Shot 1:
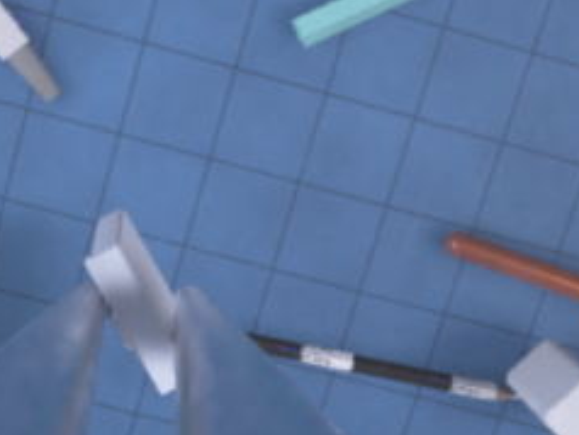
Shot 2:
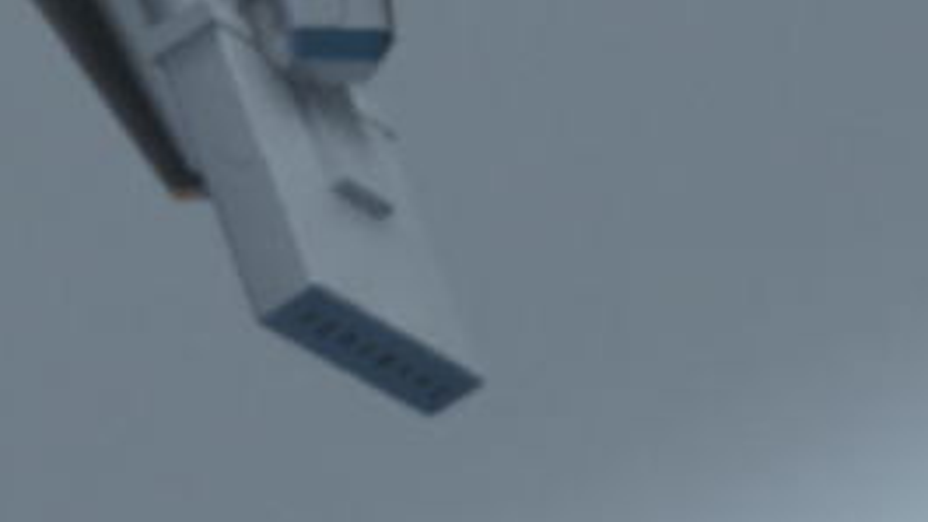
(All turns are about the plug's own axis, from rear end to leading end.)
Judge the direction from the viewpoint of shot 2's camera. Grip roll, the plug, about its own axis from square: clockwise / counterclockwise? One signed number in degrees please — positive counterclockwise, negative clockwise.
-31.3
